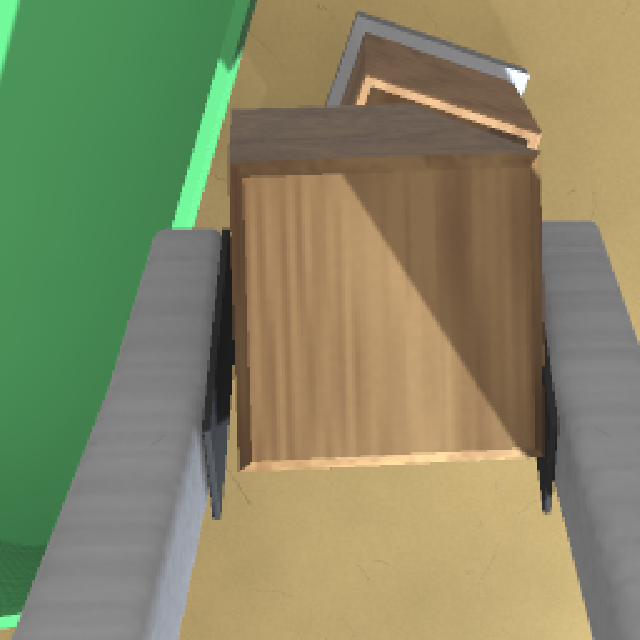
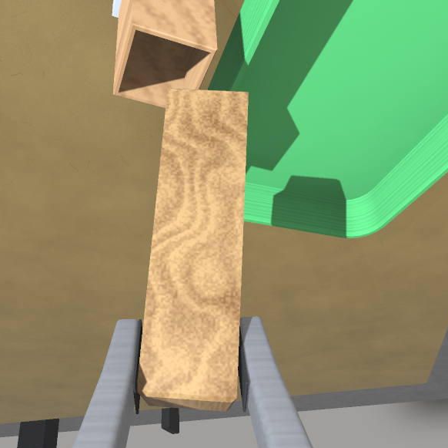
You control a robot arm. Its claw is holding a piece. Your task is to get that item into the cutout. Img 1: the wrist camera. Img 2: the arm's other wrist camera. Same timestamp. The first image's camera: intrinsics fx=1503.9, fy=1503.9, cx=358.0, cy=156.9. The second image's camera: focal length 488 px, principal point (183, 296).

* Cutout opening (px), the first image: (422, 189)
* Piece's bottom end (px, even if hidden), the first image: (322, 193)
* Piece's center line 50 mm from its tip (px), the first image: (346, 235)
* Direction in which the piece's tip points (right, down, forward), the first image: [-0.08, -0.08, 0.99]
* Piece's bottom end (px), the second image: (207, 114)
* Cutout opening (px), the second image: (162, 73)
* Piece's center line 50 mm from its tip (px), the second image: (198, 241)
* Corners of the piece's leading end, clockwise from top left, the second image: (171, 88), (244, 91), (238, 137), (174, 134)
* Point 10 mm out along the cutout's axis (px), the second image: (162, 93)
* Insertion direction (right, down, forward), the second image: [-0.01, -0.89, 0.45]
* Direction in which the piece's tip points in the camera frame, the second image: [0.07, -0.95, 0.32]
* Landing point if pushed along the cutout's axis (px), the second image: (205, 81)
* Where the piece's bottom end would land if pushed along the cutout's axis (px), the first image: (325, 169)

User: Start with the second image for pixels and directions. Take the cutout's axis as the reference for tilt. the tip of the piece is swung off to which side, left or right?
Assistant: right

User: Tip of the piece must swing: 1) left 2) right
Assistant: 1

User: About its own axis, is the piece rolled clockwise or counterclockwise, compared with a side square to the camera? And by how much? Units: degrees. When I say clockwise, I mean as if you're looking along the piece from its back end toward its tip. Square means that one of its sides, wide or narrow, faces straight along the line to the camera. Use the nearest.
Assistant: Counterclockwise, 1°

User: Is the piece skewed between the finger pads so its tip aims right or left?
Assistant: Right

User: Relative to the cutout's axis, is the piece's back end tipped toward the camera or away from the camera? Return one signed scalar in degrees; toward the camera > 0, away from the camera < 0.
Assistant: -8

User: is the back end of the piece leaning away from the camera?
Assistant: yes

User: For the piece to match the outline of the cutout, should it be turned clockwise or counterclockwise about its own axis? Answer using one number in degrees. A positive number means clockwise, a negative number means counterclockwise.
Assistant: 20

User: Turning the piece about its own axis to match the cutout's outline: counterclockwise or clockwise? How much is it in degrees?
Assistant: Clockwise, 20°

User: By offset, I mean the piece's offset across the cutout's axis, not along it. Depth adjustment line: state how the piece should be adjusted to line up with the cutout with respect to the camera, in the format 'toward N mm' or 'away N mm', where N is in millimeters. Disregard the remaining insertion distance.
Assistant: toward 4 mm

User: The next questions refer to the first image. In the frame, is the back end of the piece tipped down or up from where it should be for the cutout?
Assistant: up

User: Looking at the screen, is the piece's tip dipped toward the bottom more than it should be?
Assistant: Yes
